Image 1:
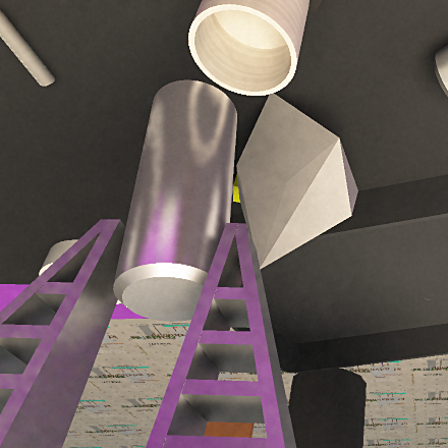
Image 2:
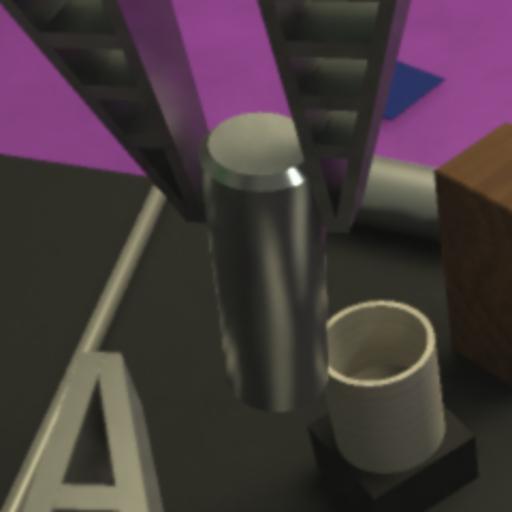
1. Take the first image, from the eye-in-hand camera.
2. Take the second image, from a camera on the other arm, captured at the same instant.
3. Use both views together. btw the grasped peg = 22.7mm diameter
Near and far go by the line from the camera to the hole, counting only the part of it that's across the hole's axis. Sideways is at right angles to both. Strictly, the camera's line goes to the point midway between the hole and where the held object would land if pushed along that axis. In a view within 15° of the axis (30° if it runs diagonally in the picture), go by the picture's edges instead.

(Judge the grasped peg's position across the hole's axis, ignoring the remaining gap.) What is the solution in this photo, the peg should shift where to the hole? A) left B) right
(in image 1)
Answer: B
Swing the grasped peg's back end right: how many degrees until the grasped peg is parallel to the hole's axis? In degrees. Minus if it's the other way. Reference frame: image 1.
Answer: -7
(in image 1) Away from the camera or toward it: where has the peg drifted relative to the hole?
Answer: Away from it
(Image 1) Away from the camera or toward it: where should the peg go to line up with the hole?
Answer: Toward it
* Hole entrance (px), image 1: (243, 53)
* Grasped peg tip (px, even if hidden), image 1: (196, 108)
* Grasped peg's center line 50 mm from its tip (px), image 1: (177, 243)
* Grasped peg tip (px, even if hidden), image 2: (278, 379)
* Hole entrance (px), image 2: (375, 342)
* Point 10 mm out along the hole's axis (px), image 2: (369, 311)
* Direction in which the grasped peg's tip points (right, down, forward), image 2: [-0.10, 0.65, 0.76]
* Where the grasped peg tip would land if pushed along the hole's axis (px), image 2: (280, 385)
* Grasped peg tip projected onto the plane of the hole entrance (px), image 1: (198, 104)
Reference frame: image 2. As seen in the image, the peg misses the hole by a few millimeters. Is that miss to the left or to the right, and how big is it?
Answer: To the left, 23 mm
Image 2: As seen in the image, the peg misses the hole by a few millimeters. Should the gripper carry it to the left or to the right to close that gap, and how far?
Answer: To the right, 23 mm
